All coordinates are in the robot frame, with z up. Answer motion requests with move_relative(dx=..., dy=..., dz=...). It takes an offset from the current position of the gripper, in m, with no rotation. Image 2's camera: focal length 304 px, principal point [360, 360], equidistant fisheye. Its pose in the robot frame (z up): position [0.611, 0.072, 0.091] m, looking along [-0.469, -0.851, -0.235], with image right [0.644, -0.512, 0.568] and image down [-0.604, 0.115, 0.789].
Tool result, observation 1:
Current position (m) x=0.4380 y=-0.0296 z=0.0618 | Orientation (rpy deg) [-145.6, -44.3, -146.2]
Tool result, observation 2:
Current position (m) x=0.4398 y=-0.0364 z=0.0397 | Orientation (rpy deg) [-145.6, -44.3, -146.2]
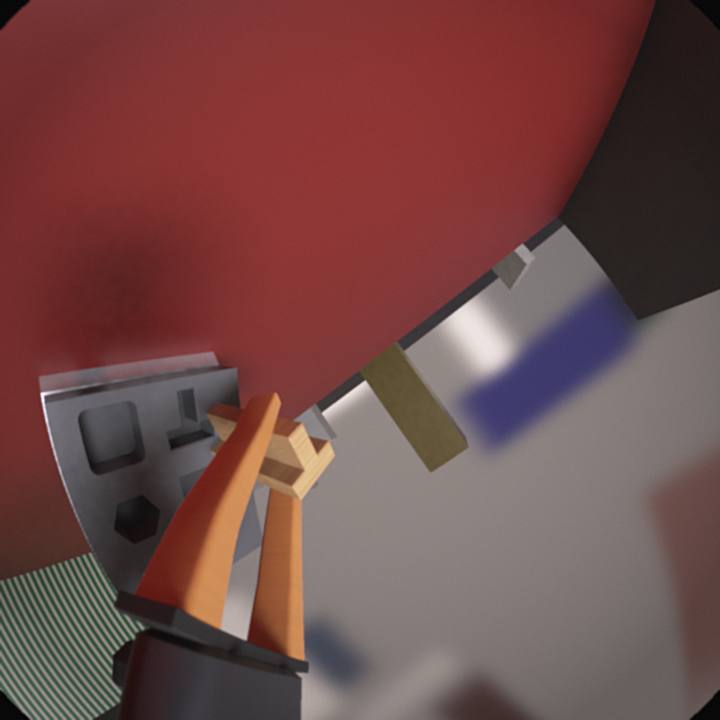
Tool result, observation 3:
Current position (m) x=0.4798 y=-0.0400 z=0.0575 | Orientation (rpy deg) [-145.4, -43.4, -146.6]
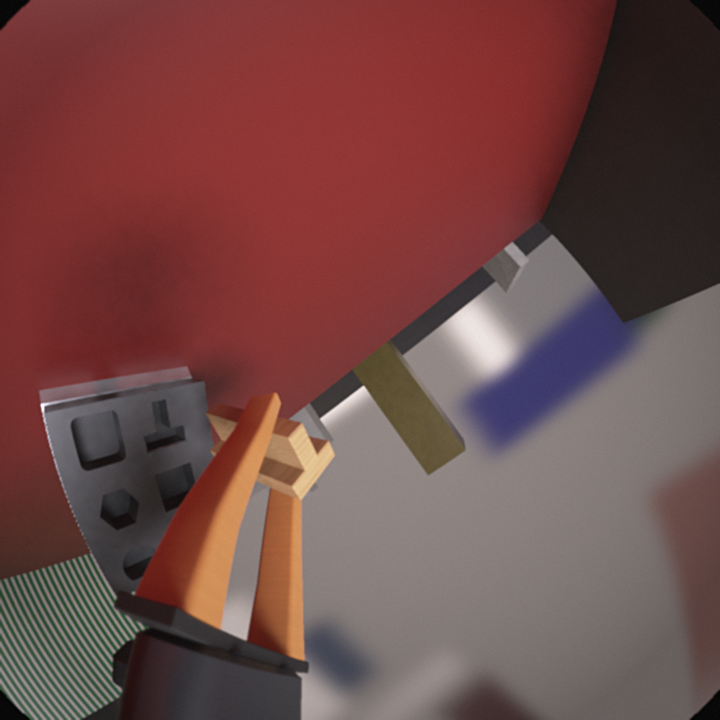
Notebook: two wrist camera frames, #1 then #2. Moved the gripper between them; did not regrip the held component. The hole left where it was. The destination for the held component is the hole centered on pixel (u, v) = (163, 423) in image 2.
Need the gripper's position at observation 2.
x=0.4398 y=-0.0364 z=0.0397
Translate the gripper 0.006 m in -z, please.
move_relative(dx=0.0000, dy=0.0000, dz=-0.0060)
